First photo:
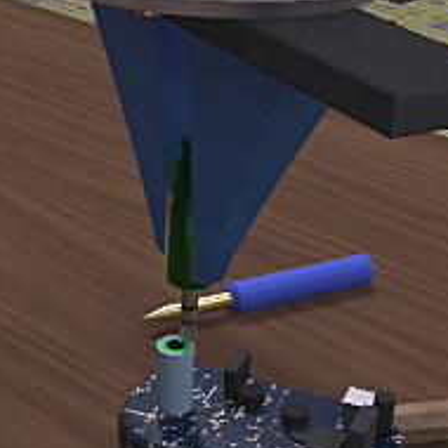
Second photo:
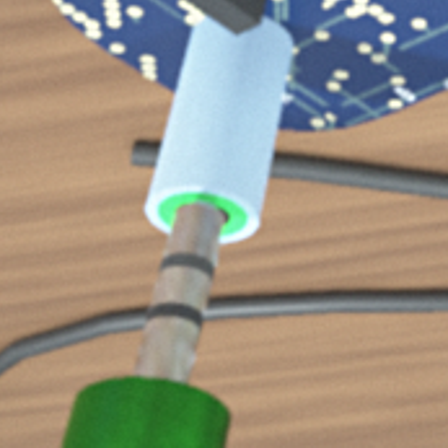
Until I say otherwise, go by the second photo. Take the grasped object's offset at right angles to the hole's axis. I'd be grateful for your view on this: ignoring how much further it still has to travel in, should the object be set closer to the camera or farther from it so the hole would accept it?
farther
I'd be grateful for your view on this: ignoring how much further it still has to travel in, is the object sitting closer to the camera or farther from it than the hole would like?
closer
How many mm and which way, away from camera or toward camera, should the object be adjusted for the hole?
3 mm away from the camera.
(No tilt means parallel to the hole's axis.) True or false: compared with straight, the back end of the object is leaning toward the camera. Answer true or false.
true
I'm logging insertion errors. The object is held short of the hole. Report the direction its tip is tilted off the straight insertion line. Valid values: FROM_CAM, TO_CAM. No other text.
FROM_CAM
